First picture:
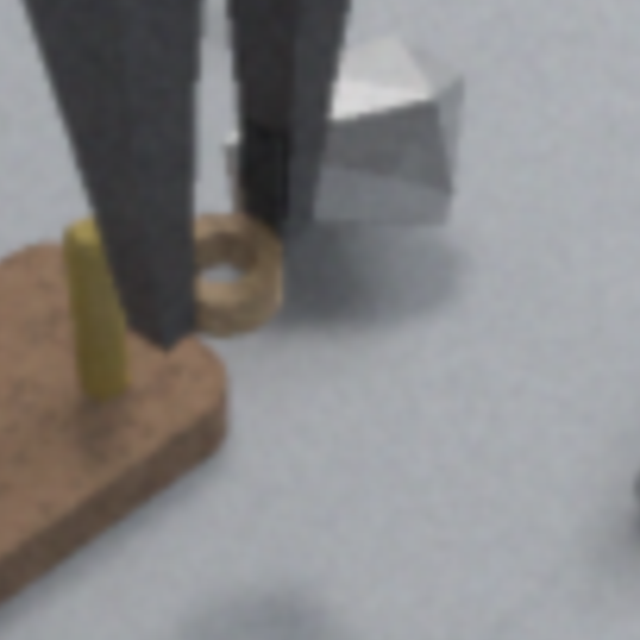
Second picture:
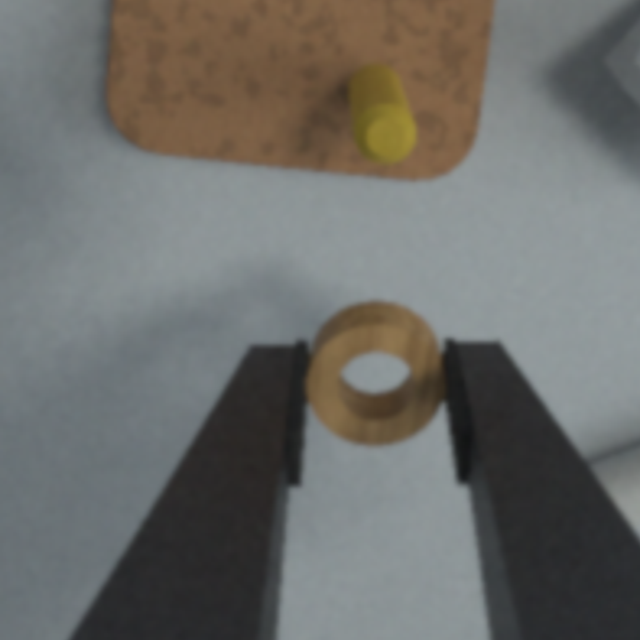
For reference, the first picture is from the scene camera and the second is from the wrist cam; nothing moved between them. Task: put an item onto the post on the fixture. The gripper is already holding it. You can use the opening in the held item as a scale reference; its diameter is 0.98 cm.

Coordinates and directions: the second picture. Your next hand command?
Tilt the item's rear end 2° closer to the camera, pivoting on its leading end. Shift the item 0.55 cm right and 2.81 cm closer to the camera. Then slide it straight on.
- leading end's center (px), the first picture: (223, 293)
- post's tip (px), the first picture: (88, 229)
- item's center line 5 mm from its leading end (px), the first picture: (222, 270)
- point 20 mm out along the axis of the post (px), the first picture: (78, 133)
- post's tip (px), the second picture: (385, 136)
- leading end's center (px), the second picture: (375, 360)
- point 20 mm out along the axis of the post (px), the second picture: (394, 176)
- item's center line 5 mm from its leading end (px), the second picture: (375, 377)
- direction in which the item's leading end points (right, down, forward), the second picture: [0.04, -0.22, 0.98]
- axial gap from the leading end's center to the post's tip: 0.68 cm
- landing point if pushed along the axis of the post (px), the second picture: (373, 340)
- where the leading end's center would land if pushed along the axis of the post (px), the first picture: (225, 325)
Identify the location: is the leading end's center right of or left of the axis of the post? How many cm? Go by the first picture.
right, 1.89 cm
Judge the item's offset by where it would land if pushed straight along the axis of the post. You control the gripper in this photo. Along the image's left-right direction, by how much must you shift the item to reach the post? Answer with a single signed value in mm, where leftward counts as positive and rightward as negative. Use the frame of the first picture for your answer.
+18.9 mm
